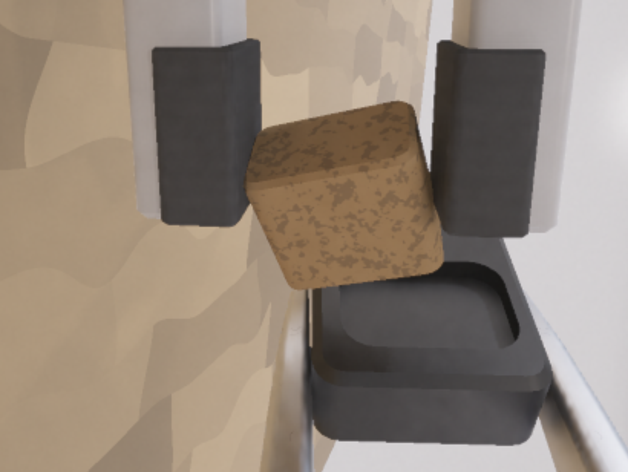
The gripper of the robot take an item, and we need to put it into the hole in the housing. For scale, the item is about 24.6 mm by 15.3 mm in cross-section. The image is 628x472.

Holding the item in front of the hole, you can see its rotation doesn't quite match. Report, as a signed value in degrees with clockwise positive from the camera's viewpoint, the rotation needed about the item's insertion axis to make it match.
-5 degrees

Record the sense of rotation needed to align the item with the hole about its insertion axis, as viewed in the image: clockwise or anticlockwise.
anticlockwise

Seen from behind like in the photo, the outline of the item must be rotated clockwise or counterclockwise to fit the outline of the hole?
counterclockwise

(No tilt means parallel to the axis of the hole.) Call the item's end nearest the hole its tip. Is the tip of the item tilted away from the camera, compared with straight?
Yes

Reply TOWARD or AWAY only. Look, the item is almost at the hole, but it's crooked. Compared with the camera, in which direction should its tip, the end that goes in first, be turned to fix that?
TOWARD

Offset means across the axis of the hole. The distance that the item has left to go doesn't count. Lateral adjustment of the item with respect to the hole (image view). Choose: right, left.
Right

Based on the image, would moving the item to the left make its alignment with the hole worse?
Yes

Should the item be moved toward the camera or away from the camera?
away from the camera

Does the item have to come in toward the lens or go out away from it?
out

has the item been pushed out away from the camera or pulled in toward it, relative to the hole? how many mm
pulled in toward the camera, 5 mm

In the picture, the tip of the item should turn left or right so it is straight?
left

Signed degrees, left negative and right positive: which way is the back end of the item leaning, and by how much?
-17°
